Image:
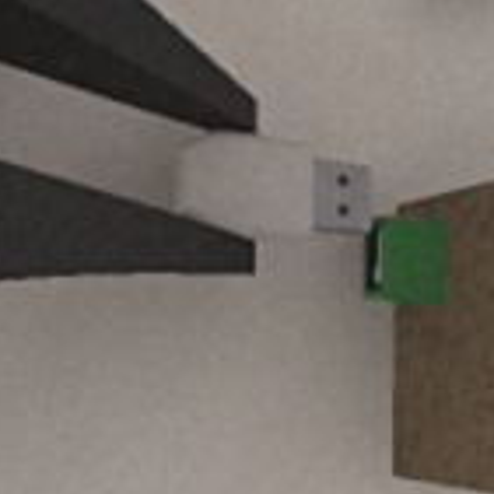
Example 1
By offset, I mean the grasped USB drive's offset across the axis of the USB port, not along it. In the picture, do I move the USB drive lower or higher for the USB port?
Move it lower in the picture.

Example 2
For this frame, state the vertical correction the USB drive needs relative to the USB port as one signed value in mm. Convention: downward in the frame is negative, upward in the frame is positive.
-10.0 mm

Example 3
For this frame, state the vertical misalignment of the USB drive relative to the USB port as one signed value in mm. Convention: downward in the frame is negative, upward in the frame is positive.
+10.0 mm

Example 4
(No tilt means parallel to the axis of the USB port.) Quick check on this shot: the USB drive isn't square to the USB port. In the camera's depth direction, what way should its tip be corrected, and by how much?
Away from the camera, 5.9°

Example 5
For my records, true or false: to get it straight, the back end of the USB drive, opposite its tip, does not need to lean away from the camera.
True

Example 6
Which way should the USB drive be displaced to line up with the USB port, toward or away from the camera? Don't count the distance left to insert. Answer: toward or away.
away
